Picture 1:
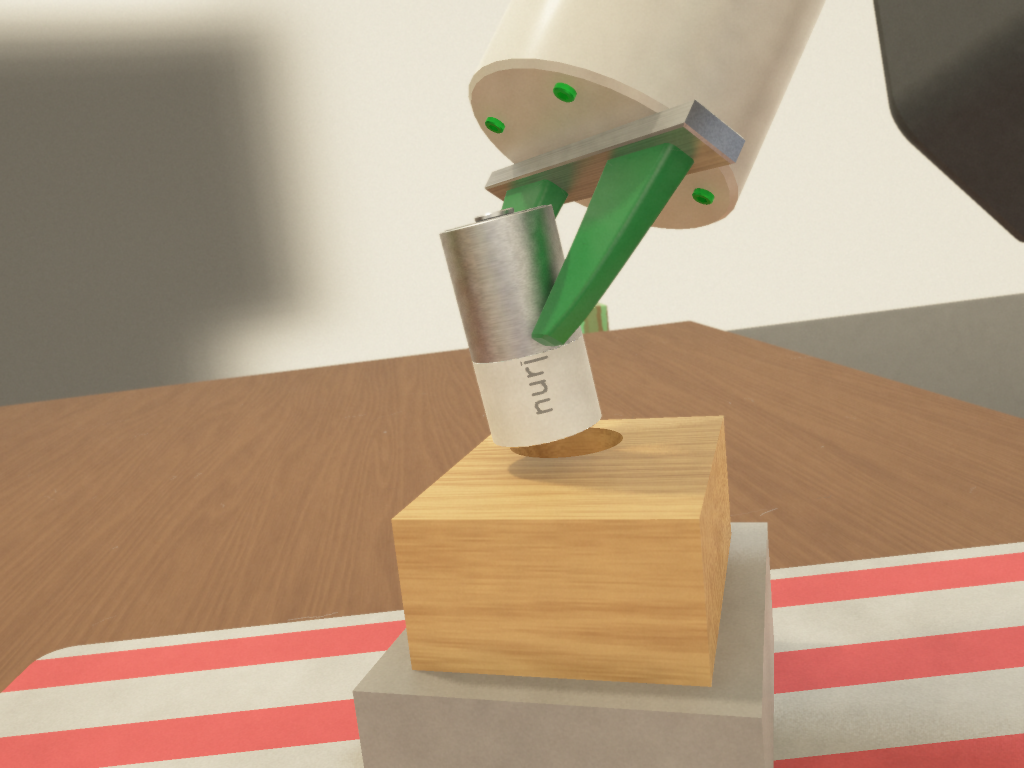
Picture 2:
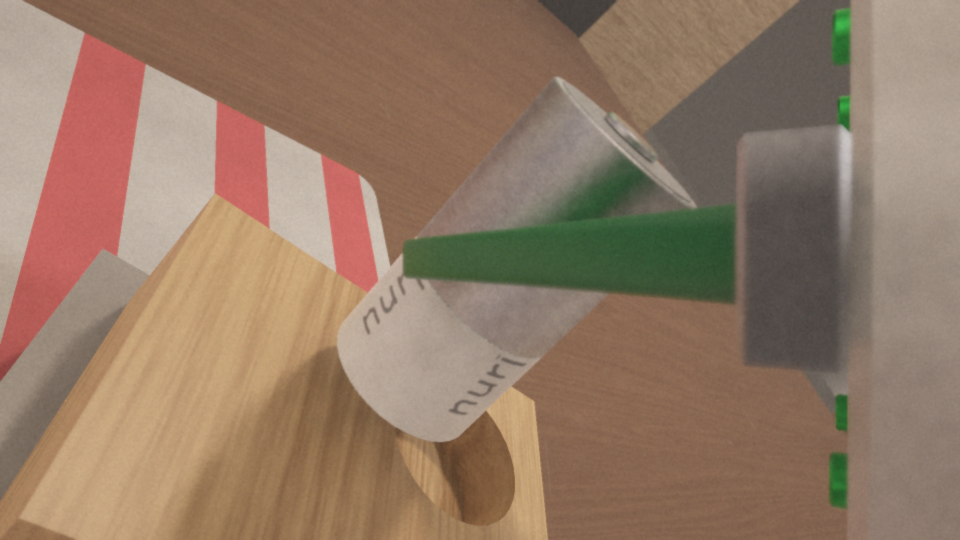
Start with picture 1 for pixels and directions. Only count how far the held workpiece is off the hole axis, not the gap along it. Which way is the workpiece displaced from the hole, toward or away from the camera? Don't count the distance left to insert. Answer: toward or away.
toward

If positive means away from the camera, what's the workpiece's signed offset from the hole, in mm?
-19 mm

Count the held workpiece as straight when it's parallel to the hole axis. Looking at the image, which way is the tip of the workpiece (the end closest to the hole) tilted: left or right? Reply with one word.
right

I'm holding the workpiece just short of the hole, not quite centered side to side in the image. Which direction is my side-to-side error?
Leftward.

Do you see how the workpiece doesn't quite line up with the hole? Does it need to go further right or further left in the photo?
It needs to go further right.

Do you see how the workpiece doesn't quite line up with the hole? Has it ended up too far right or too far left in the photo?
It's ended up too far left.
